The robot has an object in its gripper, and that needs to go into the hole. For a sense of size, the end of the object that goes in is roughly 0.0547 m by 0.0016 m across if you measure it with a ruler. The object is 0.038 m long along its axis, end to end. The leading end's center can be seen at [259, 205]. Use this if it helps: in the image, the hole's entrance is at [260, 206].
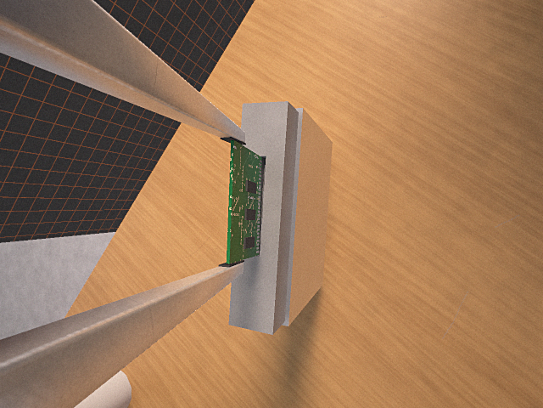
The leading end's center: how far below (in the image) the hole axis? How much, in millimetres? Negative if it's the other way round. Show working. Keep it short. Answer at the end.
Leading end at [259, 205], hole at [260, 206]
Gap along the axis ≈ 2.6 mm
Pushed straight in, it lands at [260, 205]
Its miss has a component of 0.4 px up in the image
Scale that way ≈ 1.76 px/mm
Offset = 0.4 / 1.76 = 0.2 mm
Answer: -0.2
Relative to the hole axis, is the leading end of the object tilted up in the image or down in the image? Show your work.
Leading end at [259, 205]
30 mm back along its center line: [237, 202]
If it were straight, that would be at [234, 205]
The difference has a component of 3.3 px up in the image
At about 2.14 px/mm, that's 3.3 / 2.14 = 1.5 mm
Its tail end leans asin(1.5 / 30) = 3° that way, so its leading end points down in the image
Answer: Down
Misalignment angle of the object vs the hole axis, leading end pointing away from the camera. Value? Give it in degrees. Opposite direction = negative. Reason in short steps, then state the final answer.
If it were straight, the object would be seen about 23° from end-on
It's seen about 20° from end-on
Its tail end leans 23 - 20 = 3° closer to the camera, so its leading end points farther from the camera
Answer: 3
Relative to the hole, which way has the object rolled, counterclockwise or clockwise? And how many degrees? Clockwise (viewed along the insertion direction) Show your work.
Across its leading end, its midline runs from [257, 253] to [260, 158]
Matched to the hole, that would run from [255, 253] to [263, 158]
So it's rolled about 3° counterclockwise
Answer: Counterclockwise, 3°
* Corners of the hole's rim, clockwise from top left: [260, 156], [265, 156], [259, 255], [254, 254]
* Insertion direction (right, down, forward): [0.35, 0.01, 0.94]
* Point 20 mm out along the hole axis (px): [244, 206]
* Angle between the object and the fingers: 4°
